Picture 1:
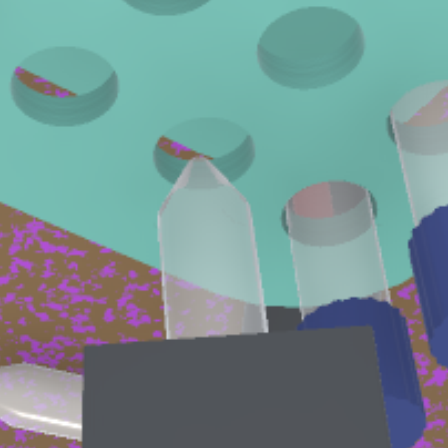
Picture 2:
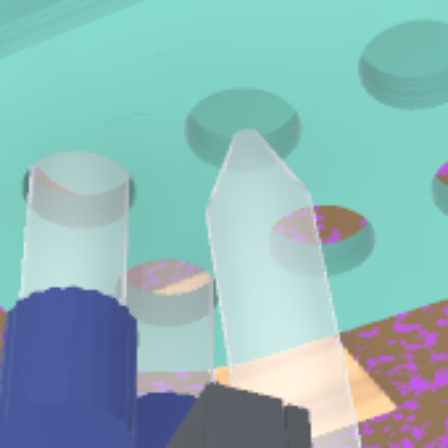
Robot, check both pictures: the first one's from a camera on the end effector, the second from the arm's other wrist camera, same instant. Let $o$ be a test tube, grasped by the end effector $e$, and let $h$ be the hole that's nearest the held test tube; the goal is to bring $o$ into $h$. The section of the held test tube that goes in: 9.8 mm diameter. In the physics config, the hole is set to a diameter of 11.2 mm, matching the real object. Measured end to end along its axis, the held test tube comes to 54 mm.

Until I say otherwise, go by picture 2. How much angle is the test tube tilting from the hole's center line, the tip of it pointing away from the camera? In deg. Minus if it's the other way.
-3
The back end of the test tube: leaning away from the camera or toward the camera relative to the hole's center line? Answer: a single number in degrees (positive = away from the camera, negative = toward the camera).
3
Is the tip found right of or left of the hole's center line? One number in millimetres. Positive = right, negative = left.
0.3
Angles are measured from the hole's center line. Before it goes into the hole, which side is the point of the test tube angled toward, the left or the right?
It's angled toward the left.
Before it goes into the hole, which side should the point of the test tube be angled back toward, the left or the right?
It should be angled back toward the right.
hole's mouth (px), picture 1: (204, 154)
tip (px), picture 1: (198, 165)
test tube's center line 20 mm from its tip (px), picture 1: (212, 292)
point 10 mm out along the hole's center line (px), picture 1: (211, 222)
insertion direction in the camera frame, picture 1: [-0.09, -0.77, 0.64]
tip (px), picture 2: (246, 137)
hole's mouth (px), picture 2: (242, 130)
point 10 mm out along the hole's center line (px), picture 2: (244, 208)
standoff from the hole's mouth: 1.6 mm
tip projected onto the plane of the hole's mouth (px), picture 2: (245, 125)
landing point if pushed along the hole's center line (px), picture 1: (197, 155)
